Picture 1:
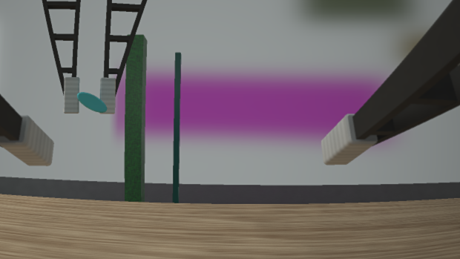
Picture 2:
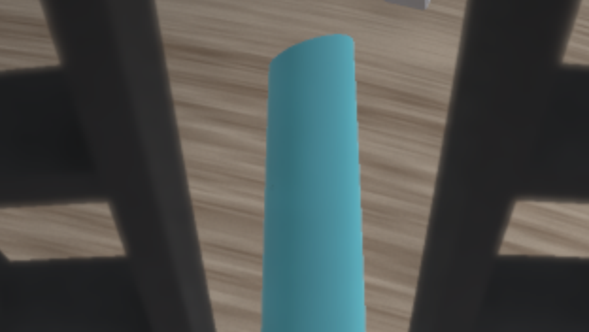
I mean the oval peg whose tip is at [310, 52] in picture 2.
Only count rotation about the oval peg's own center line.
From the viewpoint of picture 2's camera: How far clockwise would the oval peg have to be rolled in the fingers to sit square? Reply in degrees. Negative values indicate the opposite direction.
28
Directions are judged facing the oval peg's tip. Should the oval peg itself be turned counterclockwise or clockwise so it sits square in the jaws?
Counterclockwise
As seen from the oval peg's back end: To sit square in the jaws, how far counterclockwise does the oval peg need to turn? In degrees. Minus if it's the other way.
-28
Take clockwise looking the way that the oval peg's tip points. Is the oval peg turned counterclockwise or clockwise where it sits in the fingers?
Counterclockwise
